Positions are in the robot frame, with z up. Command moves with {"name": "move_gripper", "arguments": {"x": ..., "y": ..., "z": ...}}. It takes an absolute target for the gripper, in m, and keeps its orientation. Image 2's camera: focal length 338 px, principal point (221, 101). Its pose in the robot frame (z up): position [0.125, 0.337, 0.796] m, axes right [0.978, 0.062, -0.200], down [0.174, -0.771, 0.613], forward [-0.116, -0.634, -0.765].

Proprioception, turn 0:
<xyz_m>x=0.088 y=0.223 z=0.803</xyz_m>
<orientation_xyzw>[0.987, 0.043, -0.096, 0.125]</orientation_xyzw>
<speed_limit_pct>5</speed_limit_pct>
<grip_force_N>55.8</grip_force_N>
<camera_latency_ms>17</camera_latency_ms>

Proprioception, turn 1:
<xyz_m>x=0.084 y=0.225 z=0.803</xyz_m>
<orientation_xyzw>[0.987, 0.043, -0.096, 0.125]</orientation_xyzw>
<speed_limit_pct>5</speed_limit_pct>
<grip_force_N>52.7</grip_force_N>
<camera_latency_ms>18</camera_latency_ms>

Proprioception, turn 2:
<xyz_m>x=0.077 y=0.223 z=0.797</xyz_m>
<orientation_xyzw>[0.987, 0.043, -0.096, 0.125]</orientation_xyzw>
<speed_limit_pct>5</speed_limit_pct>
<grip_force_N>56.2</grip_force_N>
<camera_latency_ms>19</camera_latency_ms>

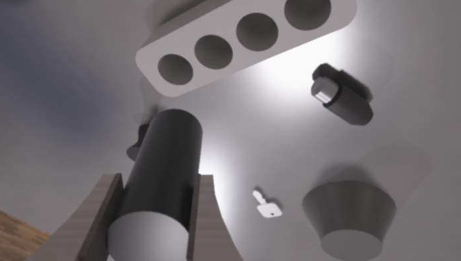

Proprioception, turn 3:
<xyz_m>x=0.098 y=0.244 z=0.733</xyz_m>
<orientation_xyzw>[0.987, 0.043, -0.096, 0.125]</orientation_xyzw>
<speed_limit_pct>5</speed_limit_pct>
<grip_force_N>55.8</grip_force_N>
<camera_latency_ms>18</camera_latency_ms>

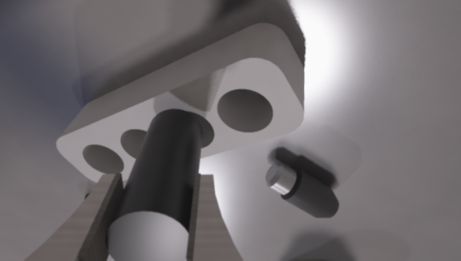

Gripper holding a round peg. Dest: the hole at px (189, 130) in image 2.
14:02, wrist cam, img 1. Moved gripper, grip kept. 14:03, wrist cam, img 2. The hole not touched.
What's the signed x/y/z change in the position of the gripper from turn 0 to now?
x=0.010 y=0.021 z=-0.070

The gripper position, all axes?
x=0.098 y=0.244 z=0.733

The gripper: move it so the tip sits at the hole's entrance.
{"name": "move_gripper", "arguments": {"x": 0.102, "y": 0.239, "z": 0.726}}

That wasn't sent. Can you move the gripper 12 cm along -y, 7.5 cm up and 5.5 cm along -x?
{"name": "move_gripper", "arguments": {"x": 0.043, "y": 0.124, "z": 0.808}}
